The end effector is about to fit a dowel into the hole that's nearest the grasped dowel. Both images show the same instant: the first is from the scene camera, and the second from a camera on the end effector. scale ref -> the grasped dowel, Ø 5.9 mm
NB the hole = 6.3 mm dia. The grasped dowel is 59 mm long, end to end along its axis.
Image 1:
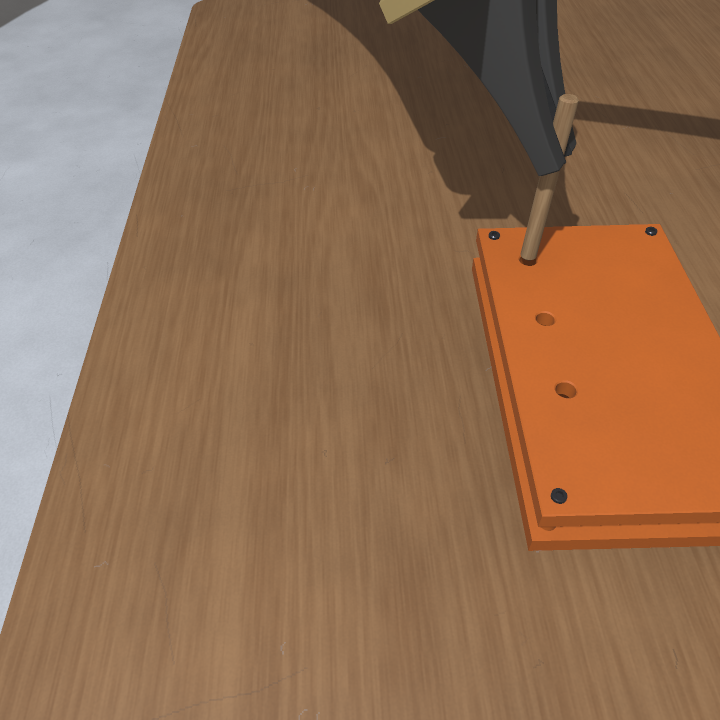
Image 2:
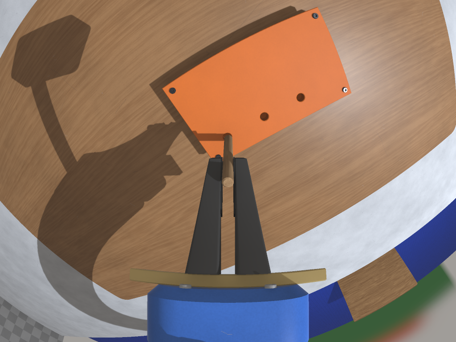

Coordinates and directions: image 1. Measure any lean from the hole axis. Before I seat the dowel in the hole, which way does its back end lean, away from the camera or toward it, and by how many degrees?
Away from the camera, by 4 degrees.
